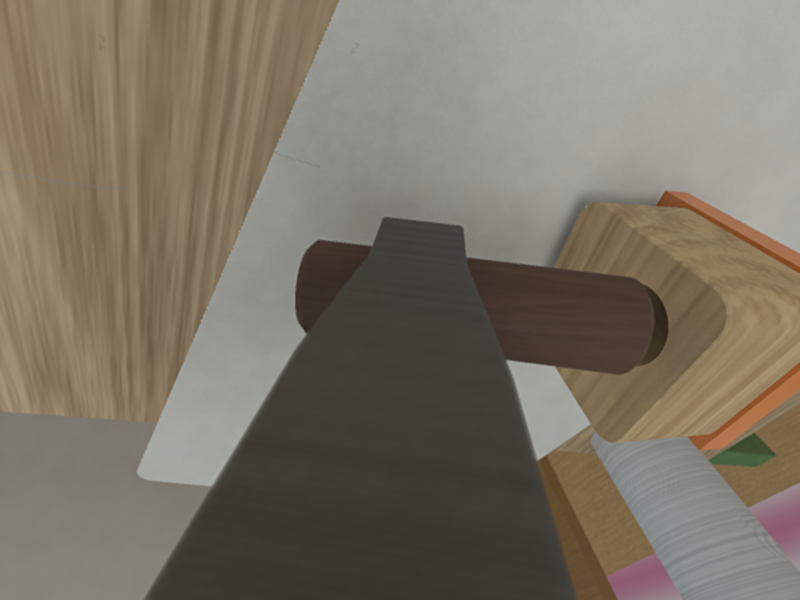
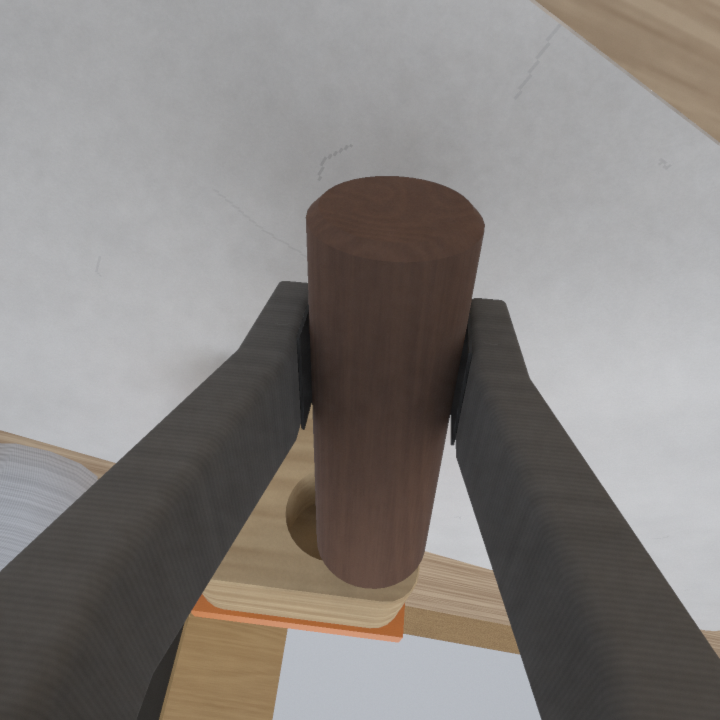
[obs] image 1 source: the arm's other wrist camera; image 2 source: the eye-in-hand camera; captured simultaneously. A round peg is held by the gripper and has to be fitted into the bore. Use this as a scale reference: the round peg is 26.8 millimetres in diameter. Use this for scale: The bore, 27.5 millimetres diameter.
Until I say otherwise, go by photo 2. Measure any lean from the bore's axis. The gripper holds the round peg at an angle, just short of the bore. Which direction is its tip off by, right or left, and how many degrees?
Right, 5 degrees

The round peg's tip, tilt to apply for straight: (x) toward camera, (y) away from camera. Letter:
y

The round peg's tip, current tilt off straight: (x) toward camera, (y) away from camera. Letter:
x

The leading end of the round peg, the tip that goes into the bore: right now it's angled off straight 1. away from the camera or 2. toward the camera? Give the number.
2

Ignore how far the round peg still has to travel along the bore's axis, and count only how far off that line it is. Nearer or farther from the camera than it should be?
nearer

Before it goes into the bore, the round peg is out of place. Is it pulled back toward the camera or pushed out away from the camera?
Pulled back

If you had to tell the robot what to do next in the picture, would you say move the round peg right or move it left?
I'd say move it left.
